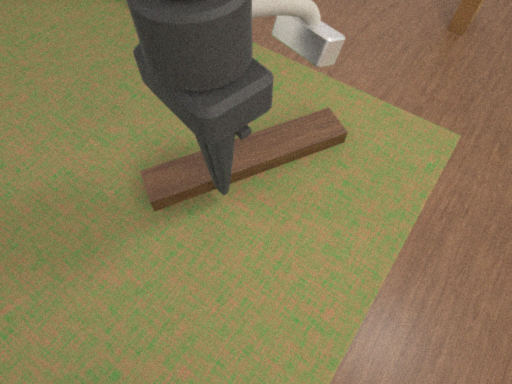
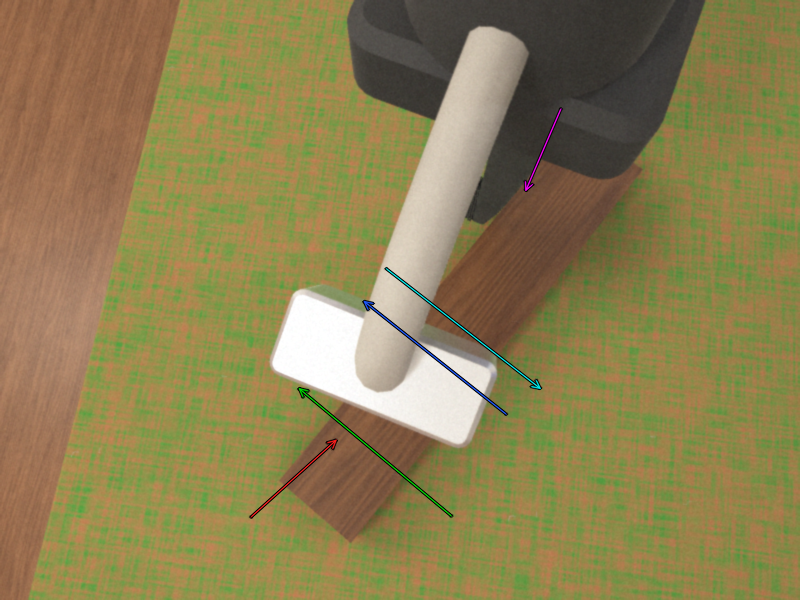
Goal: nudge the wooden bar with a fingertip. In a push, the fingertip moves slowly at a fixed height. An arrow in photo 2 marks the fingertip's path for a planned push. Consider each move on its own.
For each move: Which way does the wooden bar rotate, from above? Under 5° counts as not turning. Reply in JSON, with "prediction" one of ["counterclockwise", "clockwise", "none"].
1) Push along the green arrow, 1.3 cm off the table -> {"prediction": "clockwise"}
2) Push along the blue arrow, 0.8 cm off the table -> {"prediction": "clockwise"}
